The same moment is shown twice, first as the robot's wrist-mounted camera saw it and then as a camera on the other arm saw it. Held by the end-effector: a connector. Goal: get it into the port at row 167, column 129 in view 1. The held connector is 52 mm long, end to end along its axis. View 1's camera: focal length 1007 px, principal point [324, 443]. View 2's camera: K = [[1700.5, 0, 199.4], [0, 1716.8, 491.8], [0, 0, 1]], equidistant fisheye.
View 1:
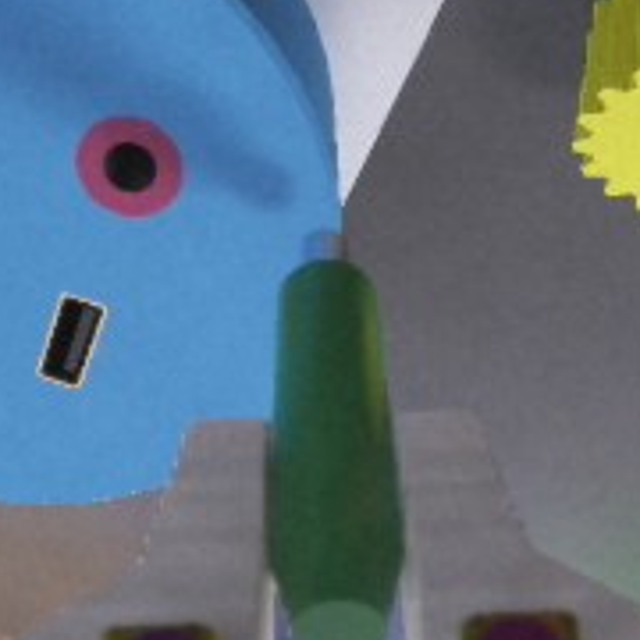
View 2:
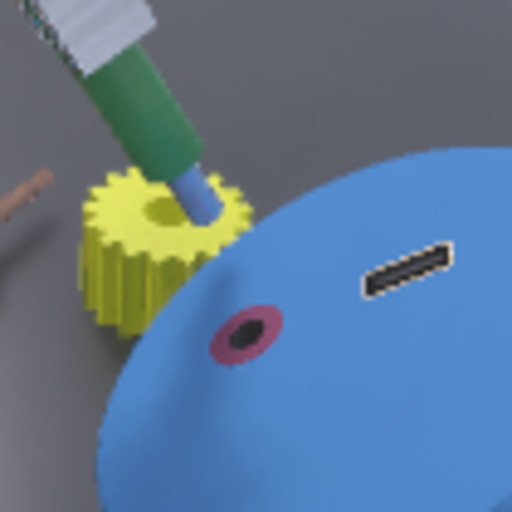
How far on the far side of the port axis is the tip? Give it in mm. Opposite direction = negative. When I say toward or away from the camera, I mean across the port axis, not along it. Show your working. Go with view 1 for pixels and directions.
View 1: tip at [325, 247], port at [129, 167]
View 2: tip at [209, 217], port at [246, 334]
Let g be the gap along the axis, d the offset away from view 1's camera, and s the offset to the right in view 1
s ≈ 21.3 mm
In view 1 it looks 0.9 mm out along the axis: 0.44 g + 0.88 d - 0.19 s = 0.9
In view 2 it looks 17.0 mm out along the axis: 0.82 g - 0.07 d + 0.56 s = 17.0
Solving: g = 6.4 mm, d = 2.4 mm
=> 2.4
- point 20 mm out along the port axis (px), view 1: [100, 262]
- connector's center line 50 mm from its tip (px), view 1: [338, 613]
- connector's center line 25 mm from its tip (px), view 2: [123, 86]
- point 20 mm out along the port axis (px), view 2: [175, 229]
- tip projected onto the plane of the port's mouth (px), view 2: [230, 248]
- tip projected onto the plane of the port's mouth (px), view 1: [324, 219]
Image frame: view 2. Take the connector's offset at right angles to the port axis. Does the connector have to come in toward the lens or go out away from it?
in
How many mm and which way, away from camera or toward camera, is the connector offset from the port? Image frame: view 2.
20.9 mm away from the camera.
